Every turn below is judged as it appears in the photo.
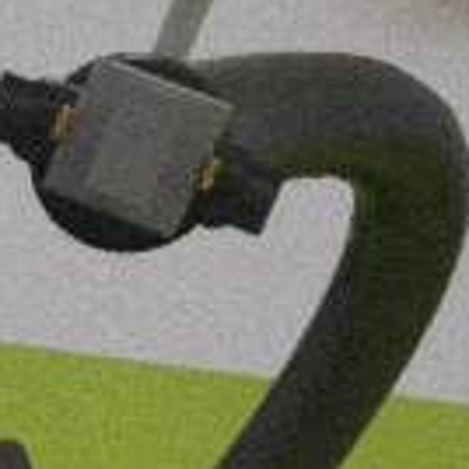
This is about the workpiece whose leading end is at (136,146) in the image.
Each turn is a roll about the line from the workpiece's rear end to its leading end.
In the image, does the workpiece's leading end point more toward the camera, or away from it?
Toward
